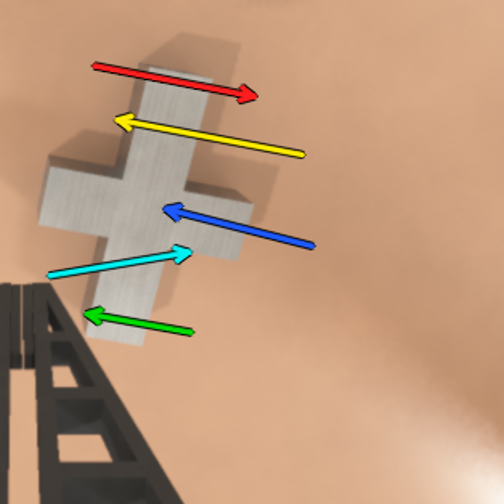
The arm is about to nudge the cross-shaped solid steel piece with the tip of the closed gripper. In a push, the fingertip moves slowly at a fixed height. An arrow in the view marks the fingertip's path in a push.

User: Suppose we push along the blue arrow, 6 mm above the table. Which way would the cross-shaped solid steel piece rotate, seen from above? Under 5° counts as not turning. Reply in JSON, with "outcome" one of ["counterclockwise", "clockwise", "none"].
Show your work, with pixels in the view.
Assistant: The push goes from (312, 246) to (166, 209).
In the view, it goes mostly left.
The center of mass is at (140, 206). Projected to the push's height, it's at (138, 202).
The push's line passes through the center of mass.
Pushing left, through the center of mass, slides it with almost no turn.
Answer: {"outcome": "none"}
